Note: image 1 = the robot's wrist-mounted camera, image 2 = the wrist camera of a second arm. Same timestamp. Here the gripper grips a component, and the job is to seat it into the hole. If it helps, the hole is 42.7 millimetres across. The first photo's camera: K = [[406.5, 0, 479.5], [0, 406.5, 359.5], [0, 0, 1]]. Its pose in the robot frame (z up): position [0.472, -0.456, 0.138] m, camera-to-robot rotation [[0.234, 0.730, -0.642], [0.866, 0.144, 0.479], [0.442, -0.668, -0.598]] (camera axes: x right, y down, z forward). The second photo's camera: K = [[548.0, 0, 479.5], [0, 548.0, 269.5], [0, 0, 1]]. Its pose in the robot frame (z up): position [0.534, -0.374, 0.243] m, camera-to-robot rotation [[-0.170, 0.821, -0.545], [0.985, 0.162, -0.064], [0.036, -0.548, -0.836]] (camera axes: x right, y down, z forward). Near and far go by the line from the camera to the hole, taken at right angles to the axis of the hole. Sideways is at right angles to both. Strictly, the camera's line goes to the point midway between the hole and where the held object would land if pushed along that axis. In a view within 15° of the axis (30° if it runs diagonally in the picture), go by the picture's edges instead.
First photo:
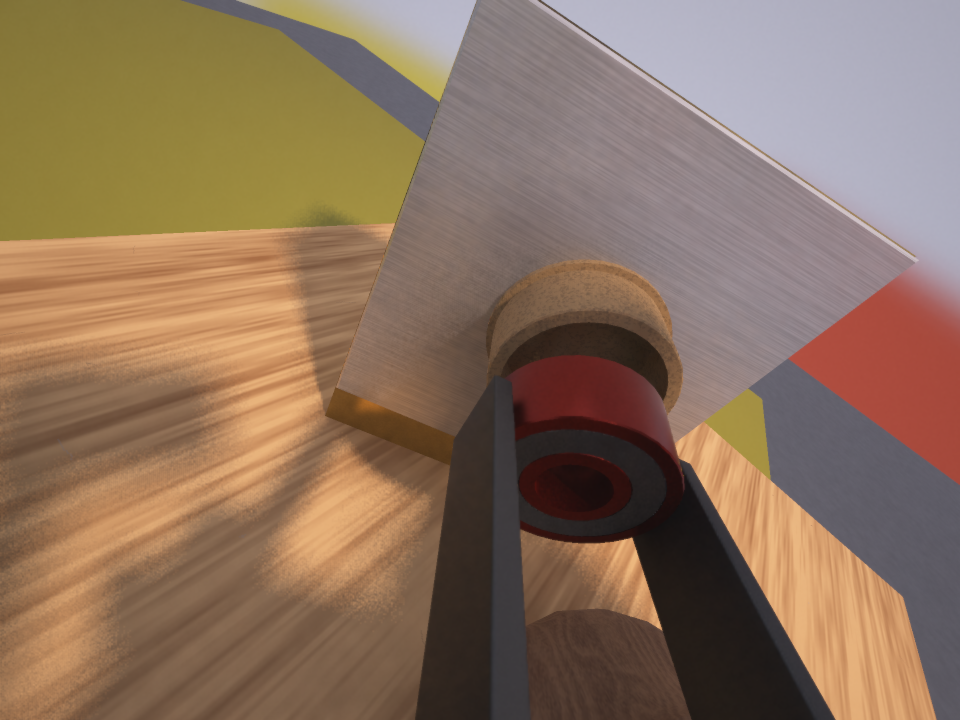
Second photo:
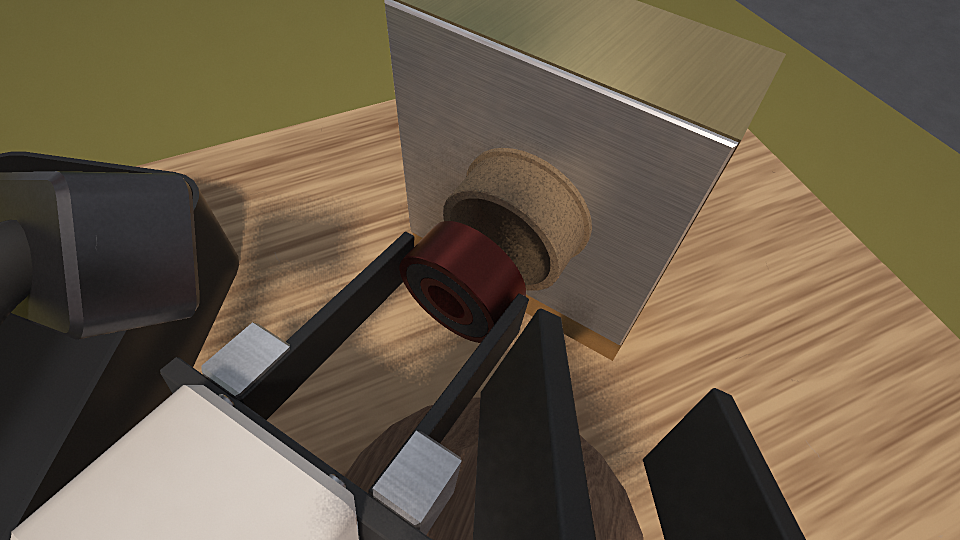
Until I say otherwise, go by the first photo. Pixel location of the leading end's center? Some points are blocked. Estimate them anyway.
x=572, y=424
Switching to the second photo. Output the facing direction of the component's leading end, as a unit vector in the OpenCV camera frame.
[0.58, -0.68, 0.45]
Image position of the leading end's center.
x=477, y=266
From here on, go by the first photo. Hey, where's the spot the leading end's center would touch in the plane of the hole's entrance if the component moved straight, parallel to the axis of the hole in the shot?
x=569, y=392
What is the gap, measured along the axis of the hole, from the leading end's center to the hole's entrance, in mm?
11.4
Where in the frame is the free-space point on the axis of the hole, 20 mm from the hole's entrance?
x=587, y=451
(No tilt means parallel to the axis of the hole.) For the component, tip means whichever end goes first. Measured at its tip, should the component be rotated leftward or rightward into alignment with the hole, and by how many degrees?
Leftward, 3.0°
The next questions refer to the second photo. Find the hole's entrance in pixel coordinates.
x=498, y=243
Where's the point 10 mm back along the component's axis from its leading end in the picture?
x=460, y=285
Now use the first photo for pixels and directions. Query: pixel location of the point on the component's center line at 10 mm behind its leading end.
x=573, y=457
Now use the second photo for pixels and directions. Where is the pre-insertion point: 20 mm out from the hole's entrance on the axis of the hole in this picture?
x=469, y=282
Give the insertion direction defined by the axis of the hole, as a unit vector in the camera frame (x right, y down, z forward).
[0.53, -0.70, 0.48]
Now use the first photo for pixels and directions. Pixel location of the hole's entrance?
x=580, y=390
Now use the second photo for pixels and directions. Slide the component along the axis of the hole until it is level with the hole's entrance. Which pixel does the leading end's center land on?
x=493, y=244
